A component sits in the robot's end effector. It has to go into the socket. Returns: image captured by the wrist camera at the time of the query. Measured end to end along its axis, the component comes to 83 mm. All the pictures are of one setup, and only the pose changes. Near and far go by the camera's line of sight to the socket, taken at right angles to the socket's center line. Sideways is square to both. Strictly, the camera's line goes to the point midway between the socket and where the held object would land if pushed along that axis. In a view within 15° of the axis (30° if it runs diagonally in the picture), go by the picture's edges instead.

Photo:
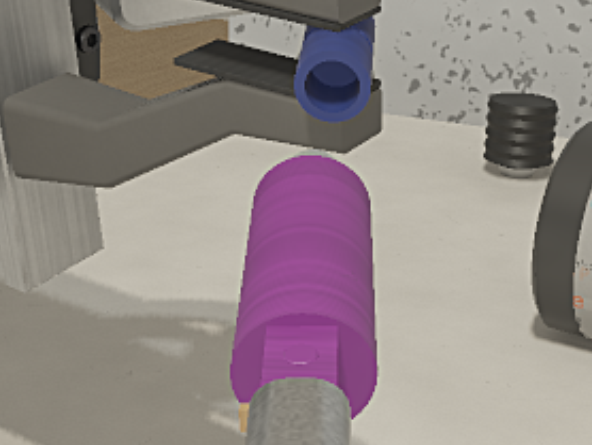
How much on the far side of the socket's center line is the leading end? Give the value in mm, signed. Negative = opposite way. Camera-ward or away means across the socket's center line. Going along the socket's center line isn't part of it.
2.5
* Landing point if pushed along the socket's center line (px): (324, 103)

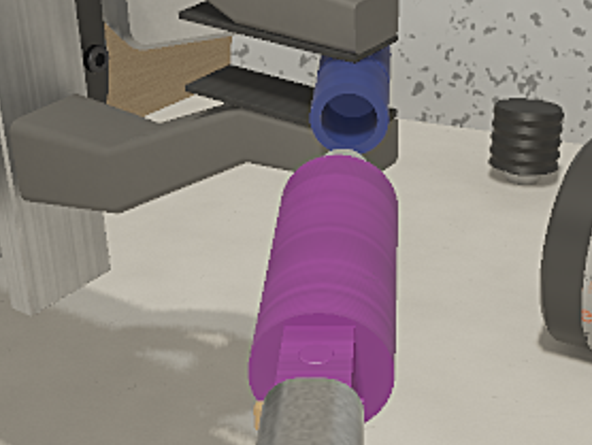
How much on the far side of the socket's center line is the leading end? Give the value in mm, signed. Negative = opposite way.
0.0
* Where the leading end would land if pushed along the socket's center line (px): (349, 119)

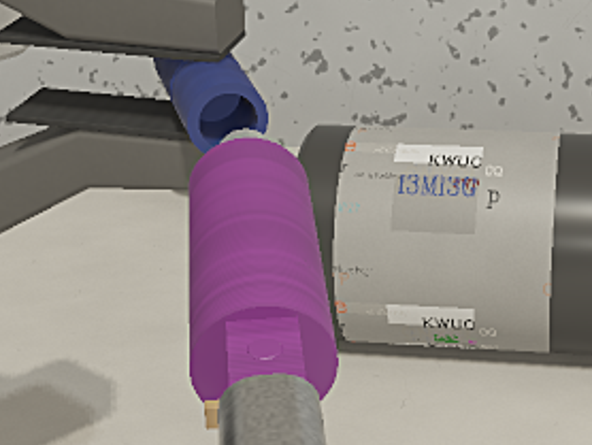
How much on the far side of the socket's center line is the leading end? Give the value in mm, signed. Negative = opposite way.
-0.2
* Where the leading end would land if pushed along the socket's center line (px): (226, 120)

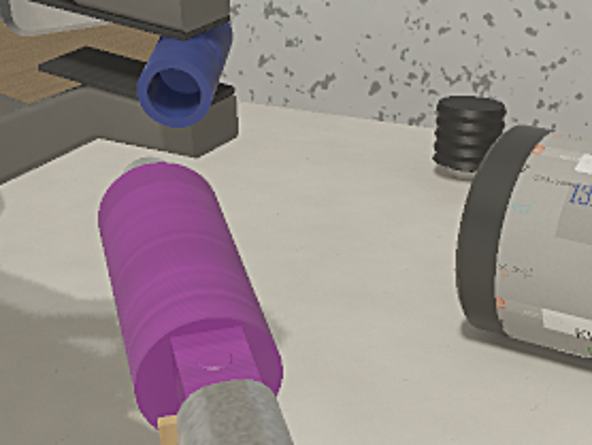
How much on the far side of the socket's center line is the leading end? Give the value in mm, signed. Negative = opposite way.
-1.7
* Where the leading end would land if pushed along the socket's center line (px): (187, 86)

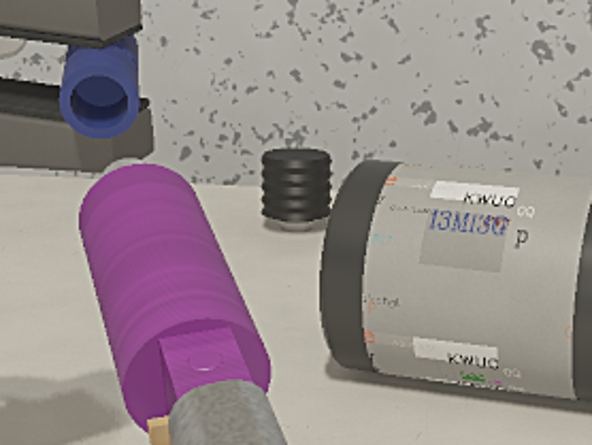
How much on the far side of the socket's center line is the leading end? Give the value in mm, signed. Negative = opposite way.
1.3
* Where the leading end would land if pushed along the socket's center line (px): (128, 114)
